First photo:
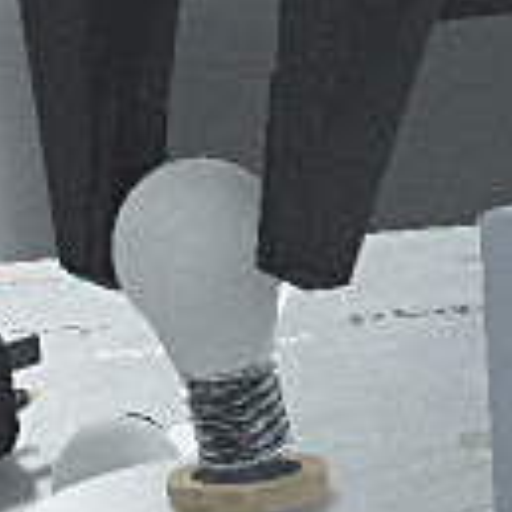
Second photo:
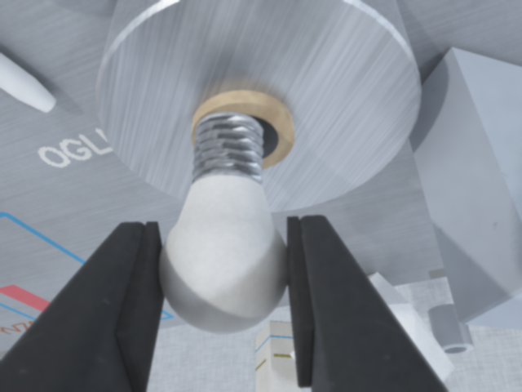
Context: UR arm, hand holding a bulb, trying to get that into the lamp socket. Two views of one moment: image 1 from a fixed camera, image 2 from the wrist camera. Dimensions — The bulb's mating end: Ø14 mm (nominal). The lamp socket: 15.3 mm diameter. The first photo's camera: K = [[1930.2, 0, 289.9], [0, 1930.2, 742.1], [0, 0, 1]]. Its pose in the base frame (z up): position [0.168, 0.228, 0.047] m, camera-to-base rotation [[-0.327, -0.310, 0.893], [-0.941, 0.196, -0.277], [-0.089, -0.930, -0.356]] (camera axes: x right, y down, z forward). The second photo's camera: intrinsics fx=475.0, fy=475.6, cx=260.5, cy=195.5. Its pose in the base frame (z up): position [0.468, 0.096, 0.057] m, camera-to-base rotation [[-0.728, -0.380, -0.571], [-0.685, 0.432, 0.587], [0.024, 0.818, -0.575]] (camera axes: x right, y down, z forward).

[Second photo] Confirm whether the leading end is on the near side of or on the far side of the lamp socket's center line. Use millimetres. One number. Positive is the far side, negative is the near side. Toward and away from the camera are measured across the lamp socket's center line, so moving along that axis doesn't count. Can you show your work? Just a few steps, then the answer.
The second photo: leading end at [229, 129], lamp socket at [243, 140]
The first photo: leading end at [245, 452], lamp socket at [246, 471]
Let g be the gap along the axis, d the offset away from the second photo's camera, and s the offset to the right in the second photo
s ≈ -2.9 mm
In the second photo it looks -2.3 mm out along the axis: 0.75 g + 0.67 d + 0.01 s = -2.3
In the first photo it looks 2.6 mm out along the axis: 0.98 g - 0.19 d - 0.12 s = 2.6
Solving: g = 1.3 mm, d = -4.9 mm
Final answer: -4.9

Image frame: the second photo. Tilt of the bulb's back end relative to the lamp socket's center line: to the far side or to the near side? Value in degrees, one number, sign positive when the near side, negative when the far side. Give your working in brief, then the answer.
If it were straight, the bulb would be seen about 47° from end-on
It's seen about 58° from end-on
Its back end leans 58 - 47 = 11° to the far side, so its leading end points to the near side
Final answer: -11

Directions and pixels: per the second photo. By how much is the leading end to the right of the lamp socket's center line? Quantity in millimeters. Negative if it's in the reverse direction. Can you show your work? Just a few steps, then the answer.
Leading end at [229, 129], lamp socket at [243, 140]
Gap along the axis ≈ 1.3 mm
Pushed straight in, it lands at [229, 124]
Its miss has a component of 14.0 px left
Scale that way ≈ 4.76 px/mm
Offset = 14.0 / 4.76 = 2.9 mm
Final answer: -2.9

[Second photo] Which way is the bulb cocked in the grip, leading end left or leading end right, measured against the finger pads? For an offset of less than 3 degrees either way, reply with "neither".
neither
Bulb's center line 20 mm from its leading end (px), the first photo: [215, 314]
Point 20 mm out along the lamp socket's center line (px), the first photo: [232, 323]
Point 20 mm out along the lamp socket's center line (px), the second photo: [243, 219]
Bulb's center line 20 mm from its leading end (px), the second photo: [226, 220]
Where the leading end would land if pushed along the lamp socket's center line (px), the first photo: [246, 461]

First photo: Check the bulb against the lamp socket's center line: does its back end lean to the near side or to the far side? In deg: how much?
9 degrees to the near side

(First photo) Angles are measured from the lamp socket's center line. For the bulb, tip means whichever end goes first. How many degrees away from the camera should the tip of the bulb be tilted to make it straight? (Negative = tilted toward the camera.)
-9°

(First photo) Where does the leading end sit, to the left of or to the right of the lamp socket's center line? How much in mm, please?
0.2 mm right
